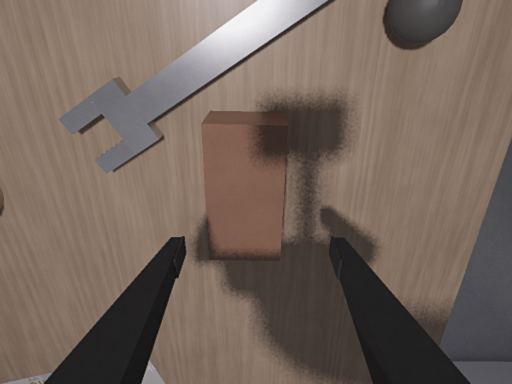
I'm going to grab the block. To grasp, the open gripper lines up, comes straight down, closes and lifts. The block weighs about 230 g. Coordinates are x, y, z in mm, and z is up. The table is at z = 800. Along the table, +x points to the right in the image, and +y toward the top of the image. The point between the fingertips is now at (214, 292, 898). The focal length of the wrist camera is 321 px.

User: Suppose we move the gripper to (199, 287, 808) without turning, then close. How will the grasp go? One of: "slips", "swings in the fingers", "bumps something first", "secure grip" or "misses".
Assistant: secure grip

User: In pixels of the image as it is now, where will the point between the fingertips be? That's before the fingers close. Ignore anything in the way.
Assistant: (239, 186)

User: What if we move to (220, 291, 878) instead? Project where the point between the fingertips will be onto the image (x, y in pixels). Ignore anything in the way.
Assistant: (267, 227)

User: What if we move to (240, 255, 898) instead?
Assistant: (299, 295)

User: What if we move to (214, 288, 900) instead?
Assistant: (257, 253)

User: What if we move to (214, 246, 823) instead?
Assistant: (257, 239)
